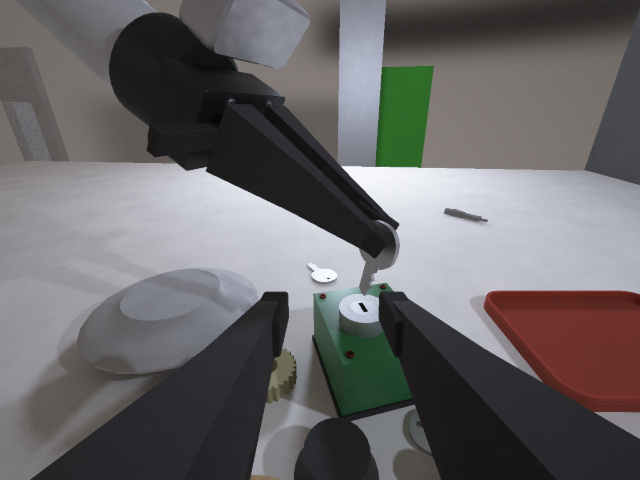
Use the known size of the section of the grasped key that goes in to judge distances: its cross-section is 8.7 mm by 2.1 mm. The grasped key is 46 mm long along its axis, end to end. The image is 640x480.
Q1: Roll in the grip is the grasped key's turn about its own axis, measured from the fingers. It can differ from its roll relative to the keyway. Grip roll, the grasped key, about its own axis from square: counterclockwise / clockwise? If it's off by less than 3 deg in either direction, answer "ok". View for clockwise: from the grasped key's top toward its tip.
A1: Clockwise

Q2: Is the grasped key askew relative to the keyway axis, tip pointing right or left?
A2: Left

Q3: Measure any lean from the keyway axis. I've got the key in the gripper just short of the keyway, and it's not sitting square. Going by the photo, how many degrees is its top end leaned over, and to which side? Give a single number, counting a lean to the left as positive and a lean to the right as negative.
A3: -10°

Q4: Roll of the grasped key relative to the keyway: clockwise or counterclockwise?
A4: Counterclockwise

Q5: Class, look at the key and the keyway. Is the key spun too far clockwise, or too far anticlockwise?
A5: anticlockwise

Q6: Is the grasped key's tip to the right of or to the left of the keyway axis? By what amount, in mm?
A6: 0.2 mm right

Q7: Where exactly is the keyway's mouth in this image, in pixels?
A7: (363, 307)

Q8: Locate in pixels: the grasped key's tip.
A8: (364, 294)

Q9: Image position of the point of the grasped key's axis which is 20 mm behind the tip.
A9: (372, 265)

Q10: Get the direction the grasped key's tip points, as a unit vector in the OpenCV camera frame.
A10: [-0.17, 0.90, 0.41]

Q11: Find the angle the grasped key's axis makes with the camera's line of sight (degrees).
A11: 58

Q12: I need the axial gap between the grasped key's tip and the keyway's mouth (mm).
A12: 9.6

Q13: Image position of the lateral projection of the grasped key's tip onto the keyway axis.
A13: (363, 293)

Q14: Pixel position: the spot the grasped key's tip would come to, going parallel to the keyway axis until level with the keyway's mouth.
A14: (363, 307)
